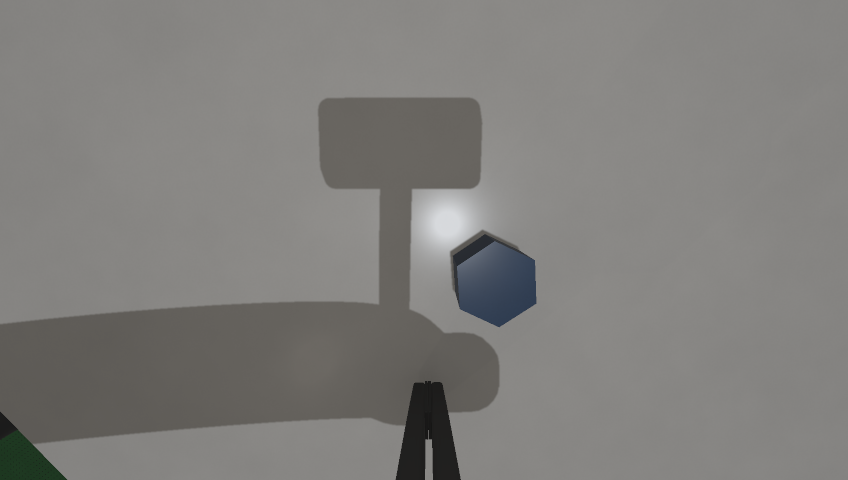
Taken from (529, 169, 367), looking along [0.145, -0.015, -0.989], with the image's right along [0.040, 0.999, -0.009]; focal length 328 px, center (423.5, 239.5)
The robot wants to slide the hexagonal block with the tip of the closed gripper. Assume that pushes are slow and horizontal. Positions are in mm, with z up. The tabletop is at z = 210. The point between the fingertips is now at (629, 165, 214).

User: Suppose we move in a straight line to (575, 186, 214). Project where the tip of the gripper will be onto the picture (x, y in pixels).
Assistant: (467, 286)

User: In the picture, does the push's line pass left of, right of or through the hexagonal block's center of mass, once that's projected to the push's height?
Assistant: Left of it

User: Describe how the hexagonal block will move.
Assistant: It slides, and turns clockwise by about 15° (seen from above).
